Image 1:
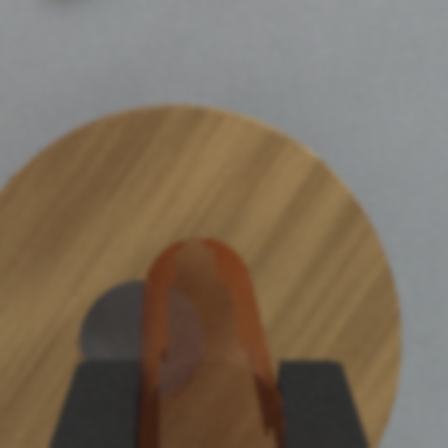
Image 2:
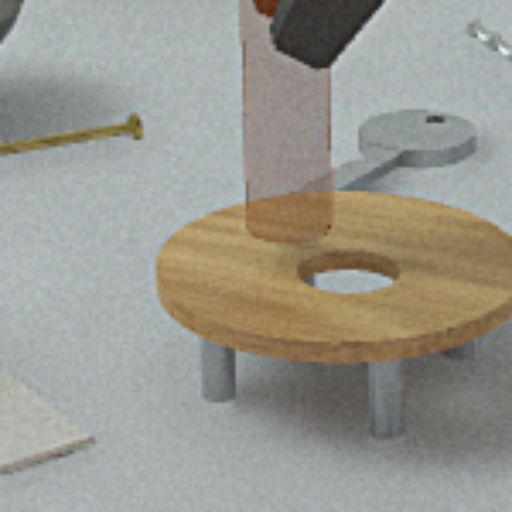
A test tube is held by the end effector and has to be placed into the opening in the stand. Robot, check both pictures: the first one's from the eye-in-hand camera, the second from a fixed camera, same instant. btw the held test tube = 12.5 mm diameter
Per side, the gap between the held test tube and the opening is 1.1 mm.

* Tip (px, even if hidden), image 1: (197, 290)
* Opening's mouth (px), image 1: (140, 345)
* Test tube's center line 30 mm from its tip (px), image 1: (208, 391)
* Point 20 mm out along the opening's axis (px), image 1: (130, 413)
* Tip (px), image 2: (289, 229)
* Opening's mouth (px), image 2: (348, 271)
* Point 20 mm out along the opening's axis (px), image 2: (348, 139)
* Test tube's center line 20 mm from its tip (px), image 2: (286, 96)
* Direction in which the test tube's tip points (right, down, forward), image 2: [0.02, 0.94, 0.33]
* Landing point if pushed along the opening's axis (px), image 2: (289, 256)
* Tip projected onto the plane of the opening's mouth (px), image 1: (198, 279)
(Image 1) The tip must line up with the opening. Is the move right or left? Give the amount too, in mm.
Left, 5.9 mm
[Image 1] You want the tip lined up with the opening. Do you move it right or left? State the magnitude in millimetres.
Left, 5.9 mm
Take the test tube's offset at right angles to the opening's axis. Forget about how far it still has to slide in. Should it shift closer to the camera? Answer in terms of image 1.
No
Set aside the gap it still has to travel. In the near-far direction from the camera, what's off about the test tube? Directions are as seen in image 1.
It's too near the camera.
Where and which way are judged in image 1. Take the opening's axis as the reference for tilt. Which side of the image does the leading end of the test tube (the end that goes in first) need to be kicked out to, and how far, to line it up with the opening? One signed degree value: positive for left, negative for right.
-2°
